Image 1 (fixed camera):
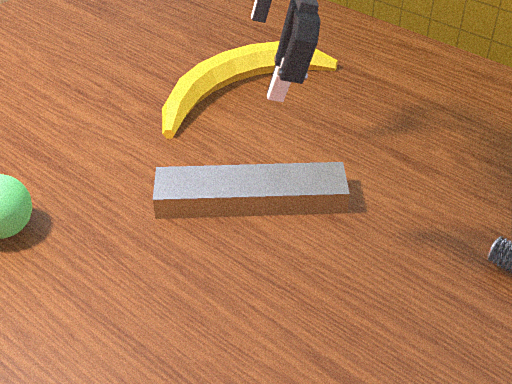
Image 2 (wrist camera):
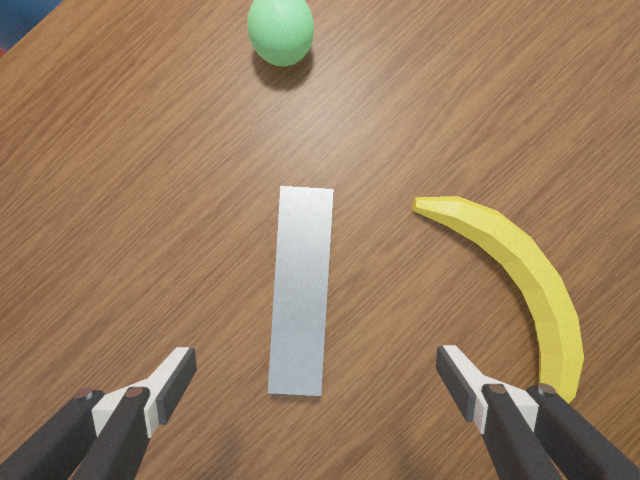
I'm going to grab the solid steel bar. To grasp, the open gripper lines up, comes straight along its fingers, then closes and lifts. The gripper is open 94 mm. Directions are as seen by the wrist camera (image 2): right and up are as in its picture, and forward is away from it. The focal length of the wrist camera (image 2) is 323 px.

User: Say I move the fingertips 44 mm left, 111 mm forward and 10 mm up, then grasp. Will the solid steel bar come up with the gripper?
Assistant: No

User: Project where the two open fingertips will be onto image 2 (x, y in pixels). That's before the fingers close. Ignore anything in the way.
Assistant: (194, 289) and (322, 288)

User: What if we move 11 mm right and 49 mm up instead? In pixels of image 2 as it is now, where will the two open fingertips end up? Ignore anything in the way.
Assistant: (225, 232) and (464, 231)

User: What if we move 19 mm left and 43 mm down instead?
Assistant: (147, 468) and (387, 465)

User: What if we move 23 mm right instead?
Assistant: (255, 358) and (494, 356)

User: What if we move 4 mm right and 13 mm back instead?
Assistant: (193, 372) and (460, 369)

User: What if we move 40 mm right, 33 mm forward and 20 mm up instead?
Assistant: (303, 292) and (493, 291)

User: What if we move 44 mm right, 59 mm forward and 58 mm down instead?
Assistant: (312, 422) and (475, 420)

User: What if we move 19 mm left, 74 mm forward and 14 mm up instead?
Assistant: (210, 292) and (362, 291)

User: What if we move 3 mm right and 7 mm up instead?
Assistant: (203, 342) and (443, 340)
